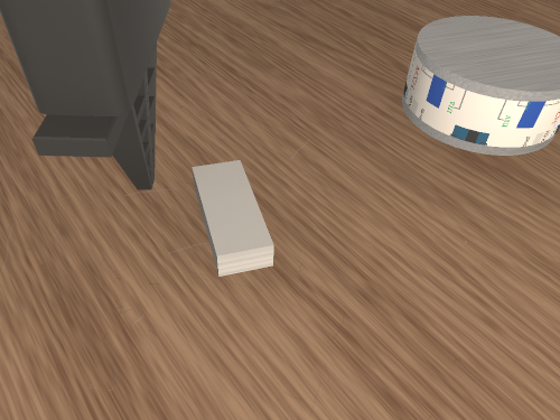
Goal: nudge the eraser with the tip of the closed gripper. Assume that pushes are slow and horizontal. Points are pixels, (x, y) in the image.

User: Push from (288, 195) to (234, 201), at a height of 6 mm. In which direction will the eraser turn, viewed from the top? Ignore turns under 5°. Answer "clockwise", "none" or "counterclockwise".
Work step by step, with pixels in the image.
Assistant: In the image, it goes mostly left.
The center of mass is at (230, 213).
The push's line passes above the center of mass.
Pushing left, above the center of mass, turns it counterclockwise.
Answer: counterclockwise
